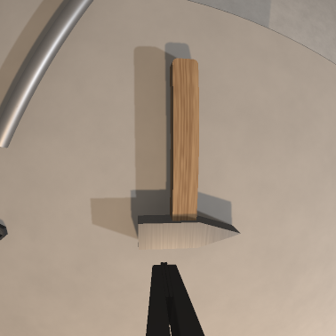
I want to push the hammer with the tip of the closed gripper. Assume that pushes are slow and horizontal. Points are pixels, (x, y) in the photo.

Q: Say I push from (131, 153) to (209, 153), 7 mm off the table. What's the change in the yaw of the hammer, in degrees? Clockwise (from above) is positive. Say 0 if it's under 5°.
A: 32
